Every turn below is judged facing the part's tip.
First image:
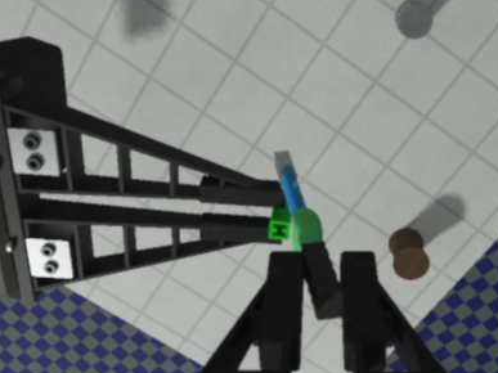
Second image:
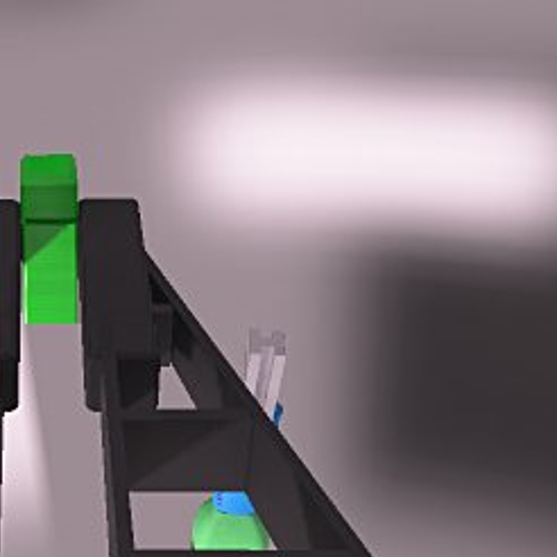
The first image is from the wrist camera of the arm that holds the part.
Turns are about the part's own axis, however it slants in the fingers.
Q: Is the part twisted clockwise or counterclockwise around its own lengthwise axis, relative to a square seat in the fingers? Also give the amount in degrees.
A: 0.0°
